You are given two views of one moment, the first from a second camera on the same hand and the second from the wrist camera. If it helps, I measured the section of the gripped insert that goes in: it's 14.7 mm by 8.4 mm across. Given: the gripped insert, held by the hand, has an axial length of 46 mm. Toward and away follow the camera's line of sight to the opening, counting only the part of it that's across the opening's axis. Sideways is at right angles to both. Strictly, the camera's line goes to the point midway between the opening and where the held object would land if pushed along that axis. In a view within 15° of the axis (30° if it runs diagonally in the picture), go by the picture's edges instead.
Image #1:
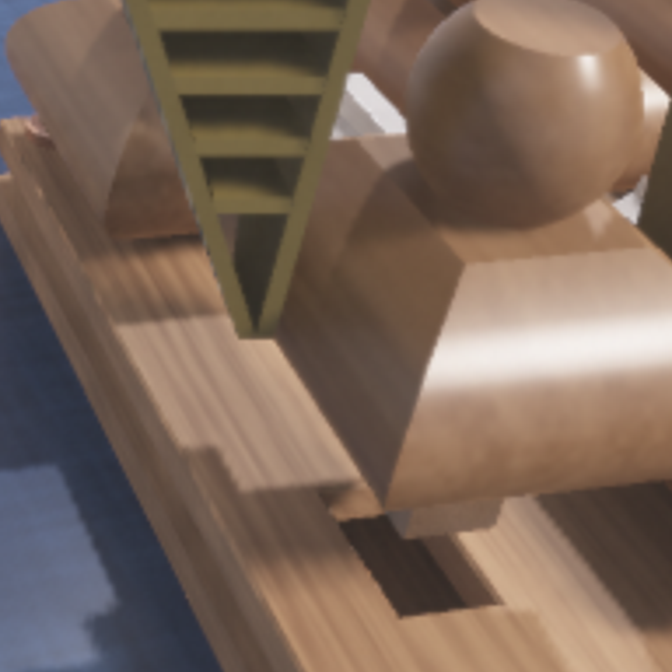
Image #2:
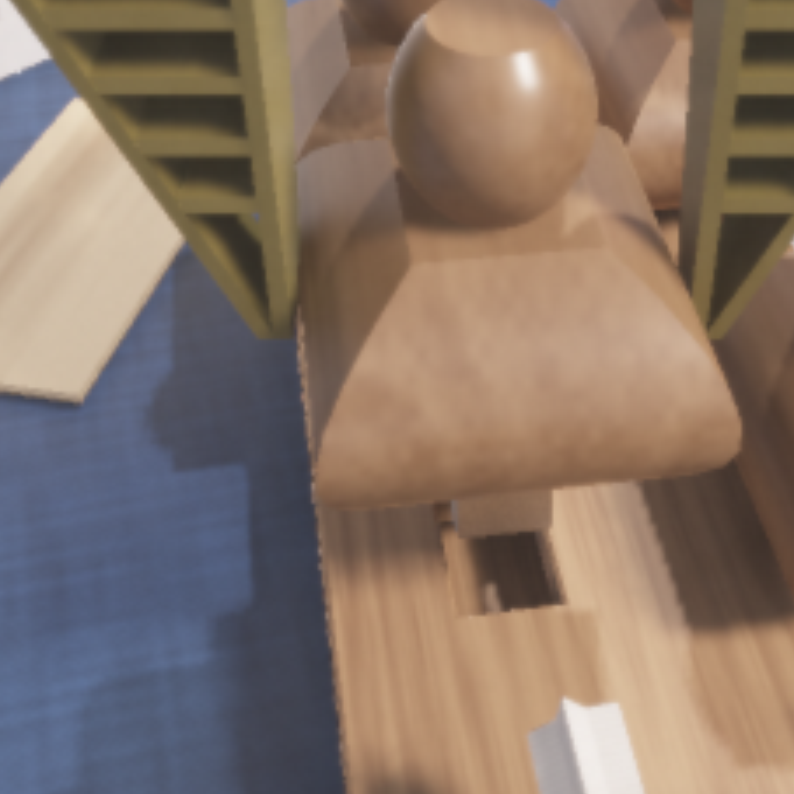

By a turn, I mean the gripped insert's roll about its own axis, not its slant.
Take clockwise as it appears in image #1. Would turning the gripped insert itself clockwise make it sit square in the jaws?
yes

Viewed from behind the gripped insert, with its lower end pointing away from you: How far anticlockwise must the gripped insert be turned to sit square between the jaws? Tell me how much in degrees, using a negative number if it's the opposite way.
-9

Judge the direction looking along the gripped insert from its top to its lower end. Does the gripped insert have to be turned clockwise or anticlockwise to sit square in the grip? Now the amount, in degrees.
9 deg clockwise
